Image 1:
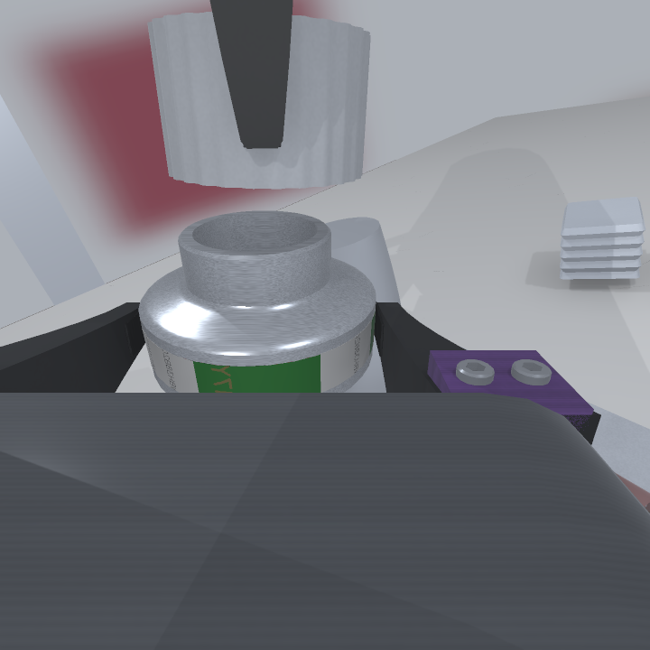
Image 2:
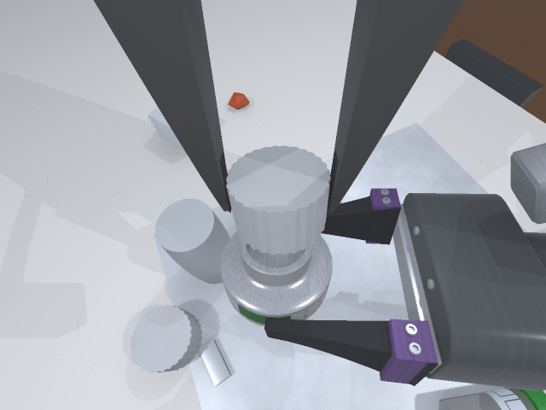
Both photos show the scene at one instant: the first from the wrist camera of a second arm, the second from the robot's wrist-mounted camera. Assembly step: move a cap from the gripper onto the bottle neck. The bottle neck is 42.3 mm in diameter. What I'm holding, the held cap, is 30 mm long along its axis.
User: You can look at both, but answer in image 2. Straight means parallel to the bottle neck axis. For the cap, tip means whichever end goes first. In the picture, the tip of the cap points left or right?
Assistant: right

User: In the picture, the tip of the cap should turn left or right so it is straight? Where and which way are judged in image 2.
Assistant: left

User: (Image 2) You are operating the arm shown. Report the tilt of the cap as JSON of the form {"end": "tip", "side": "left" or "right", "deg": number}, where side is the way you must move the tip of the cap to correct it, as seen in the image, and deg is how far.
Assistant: {"end": "tip", "side": "left", "deg": 2}

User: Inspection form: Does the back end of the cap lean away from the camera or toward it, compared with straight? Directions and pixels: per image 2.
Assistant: The back end leans 2° away from the camera.

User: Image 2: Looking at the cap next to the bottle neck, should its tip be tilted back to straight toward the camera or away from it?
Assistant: Its tip should be tilted back away from the camera.

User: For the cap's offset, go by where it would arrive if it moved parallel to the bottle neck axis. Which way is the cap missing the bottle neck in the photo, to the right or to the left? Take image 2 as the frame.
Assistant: It's missing it to the right.

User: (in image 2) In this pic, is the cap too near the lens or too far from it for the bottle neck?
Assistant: Too far
